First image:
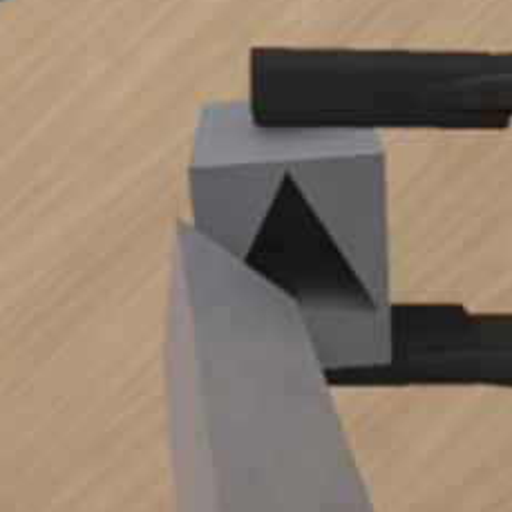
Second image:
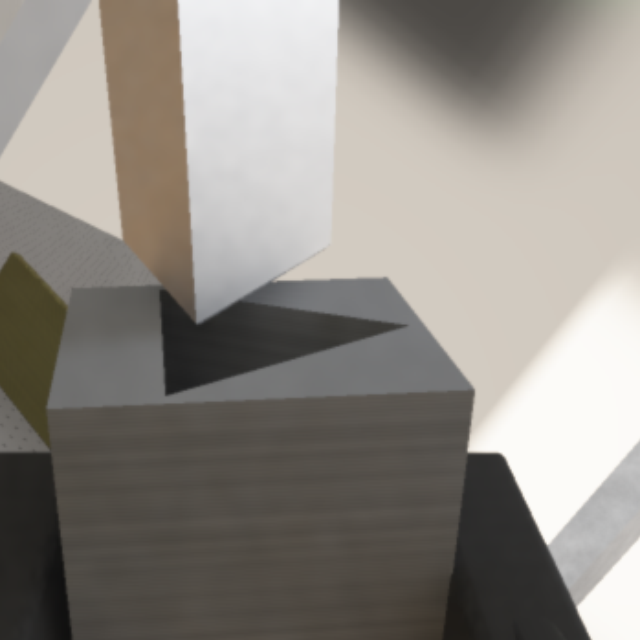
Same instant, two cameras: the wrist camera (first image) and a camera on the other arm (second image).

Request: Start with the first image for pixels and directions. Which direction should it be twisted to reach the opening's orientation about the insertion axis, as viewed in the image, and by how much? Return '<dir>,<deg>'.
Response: clockwise,18
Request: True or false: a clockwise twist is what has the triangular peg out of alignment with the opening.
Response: False
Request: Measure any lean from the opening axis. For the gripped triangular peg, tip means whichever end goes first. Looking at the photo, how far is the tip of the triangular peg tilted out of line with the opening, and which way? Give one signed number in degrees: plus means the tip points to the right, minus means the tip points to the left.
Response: -6°
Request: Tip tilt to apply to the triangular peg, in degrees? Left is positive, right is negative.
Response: -6°
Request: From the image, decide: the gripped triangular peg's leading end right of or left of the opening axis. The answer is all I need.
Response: left
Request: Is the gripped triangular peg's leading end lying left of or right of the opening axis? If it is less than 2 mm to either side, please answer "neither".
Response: left
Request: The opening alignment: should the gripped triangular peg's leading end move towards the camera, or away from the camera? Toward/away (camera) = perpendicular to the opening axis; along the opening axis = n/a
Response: towards
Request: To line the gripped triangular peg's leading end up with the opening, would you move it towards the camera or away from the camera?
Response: towards
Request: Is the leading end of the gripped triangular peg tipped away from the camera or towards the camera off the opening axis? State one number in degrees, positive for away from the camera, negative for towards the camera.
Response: -1
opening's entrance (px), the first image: (294, 270)
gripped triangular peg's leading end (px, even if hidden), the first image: (211, 289)
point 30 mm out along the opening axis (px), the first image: (300, 350)
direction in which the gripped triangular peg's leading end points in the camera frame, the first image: [-0.14, -0.52, 0.84]
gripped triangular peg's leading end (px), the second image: (217, 274)
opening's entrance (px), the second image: (245, 331)
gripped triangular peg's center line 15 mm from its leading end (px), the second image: (210, 110)
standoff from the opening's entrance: 1.3 mm
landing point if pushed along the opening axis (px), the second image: (217, 287)
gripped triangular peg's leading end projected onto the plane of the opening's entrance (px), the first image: (211, 286)
